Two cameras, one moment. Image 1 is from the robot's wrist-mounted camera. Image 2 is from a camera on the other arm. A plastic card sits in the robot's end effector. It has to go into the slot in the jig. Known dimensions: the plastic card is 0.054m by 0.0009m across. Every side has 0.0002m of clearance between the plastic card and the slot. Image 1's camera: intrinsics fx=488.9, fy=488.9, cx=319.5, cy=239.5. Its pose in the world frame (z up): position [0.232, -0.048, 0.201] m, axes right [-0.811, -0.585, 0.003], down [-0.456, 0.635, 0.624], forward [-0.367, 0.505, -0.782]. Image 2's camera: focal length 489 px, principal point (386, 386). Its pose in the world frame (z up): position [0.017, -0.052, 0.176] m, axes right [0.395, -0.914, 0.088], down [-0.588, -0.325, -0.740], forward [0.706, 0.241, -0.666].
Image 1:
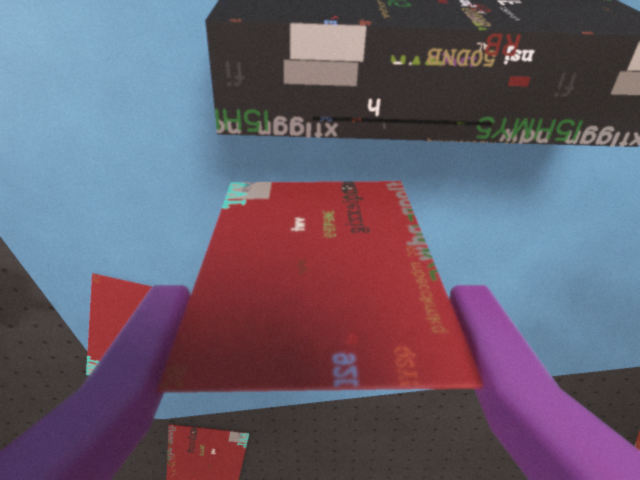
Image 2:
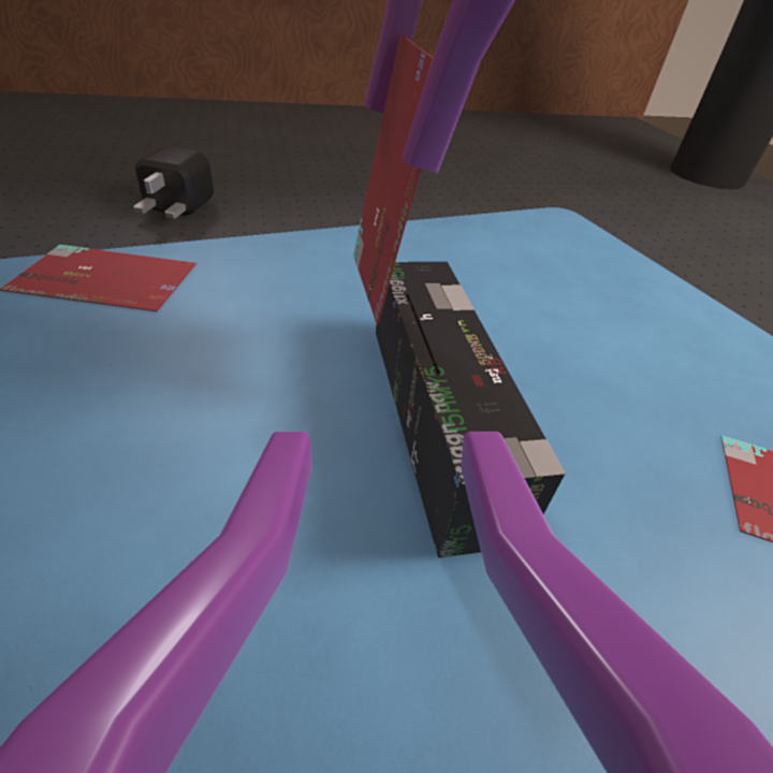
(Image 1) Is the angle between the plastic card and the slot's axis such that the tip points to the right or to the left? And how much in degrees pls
Left, 2°

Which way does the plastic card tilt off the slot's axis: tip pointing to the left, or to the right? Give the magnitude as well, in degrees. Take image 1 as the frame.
Left, 2°

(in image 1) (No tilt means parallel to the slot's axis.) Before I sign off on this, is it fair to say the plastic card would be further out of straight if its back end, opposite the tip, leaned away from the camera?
No

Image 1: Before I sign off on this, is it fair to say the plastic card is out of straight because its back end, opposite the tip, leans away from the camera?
No

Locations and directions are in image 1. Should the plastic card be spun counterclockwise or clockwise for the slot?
Clockwise

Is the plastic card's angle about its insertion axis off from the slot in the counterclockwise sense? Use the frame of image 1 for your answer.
Yes.

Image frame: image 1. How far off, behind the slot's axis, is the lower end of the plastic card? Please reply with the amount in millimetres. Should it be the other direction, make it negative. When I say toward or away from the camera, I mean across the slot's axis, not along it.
14.1
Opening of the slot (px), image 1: (402, 121)
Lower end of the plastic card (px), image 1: (316, 182)
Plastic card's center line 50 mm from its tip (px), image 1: (318, 269)
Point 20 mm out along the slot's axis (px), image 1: (412, 153)
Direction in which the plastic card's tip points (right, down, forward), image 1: [-0.02, -0.50, 0.87]
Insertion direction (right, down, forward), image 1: [0.00, -0.62, 0.78]
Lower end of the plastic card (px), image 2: (364, 287)
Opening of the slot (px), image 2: (421, 330)
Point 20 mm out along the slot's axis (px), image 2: (428, 286)
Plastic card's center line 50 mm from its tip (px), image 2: (393, 166)
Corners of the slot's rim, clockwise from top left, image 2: (406, 295), (409, 295), (439, 372), (436, 372)
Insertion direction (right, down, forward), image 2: [-0.09, 0.74, 0.67]
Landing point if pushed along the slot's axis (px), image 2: (363, 296)
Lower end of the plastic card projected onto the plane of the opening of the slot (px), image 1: (316, 174)

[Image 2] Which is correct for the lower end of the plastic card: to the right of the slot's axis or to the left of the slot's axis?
Left

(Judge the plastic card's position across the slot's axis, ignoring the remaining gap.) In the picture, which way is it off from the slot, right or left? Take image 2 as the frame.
left

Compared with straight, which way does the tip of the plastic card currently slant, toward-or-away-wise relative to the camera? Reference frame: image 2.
Toward the camera

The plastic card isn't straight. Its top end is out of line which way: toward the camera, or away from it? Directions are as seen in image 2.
away
